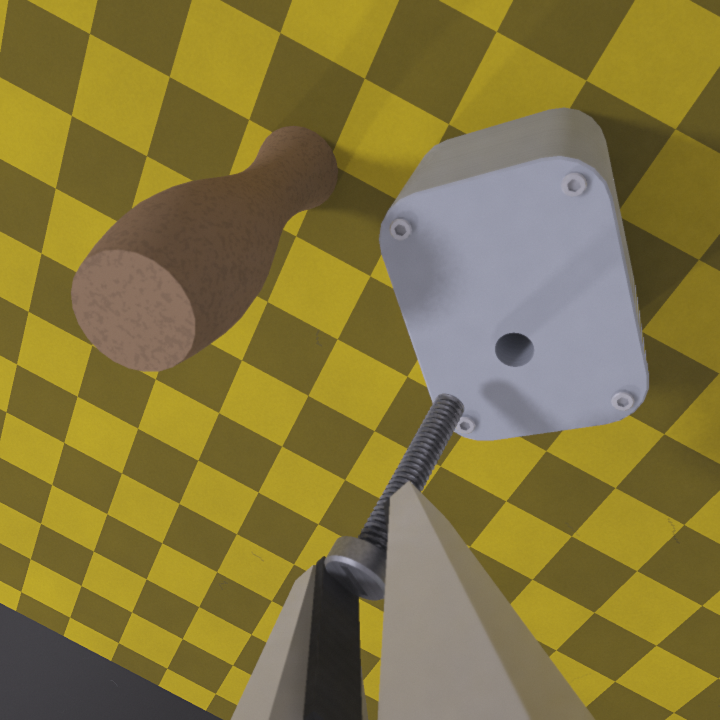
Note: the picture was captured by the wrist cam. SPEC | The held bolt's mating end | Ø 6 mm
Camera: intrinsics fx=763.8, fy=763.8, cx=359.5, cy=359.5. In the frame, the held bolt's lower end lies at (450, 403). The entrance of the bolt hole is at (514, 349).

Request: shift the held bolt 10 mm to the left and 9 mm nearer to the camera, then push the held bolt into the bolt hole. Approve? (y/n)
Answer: No. That move goes the wrong way. Swing the held bolt's tail end 12° to the right and 19° nearer to the camera, pivoting on its tip. Move the held bolt 10 mm to the right and 9 mm nearer to the camera. Then guide it straight in.

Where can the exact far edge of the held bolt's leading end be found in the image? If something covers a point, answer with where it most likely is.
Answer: (450, 413)

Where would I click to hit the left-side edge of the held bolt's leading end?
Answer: (436, 398)

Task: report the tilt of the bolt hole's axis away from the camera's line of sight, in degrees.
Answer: 29°

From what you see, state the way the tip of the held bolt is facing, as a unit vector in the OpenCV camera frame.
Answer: [0.45, -0.67, 0.58]

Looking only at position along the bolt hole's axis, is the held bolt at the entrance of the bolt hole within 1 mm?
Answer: No

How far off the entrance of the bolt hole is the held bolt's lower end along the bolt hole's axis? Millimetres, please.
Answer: 10 mm

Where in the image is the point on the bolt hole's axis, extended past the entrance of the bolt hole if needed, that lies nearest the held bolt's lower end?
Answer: (510, 375)

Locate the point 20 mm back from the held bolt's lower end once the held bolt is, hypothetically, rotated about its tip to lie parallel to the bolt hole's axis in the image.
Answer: (433, 467)

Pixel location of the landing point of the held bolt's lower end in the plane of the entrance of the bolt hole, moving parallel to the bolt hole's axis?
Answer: (457, 377)
